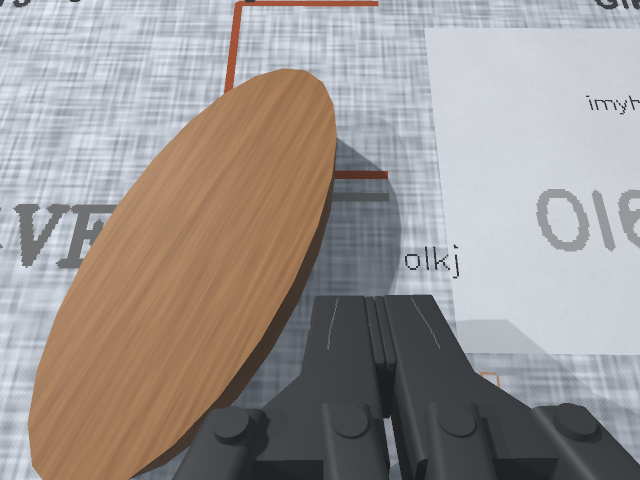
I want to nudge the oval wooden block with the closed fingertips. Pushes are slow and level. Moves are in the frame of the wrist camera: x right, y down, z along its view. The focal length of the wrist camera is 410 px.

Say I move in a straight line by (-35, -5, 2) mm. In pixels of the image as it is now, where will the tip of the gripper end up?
(200, 297)

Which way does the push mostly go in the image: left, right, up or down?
left

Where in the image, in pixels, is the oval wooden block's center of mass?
(213, 254)

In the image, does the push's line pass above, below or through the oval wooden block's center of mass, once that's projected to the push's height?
Below it

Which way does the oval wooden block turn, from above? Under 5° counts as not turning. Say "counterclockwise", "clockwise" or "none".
clockwise

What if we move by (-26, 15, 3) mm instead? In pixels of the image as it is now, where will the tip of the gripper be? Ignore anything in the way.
(243, 392)
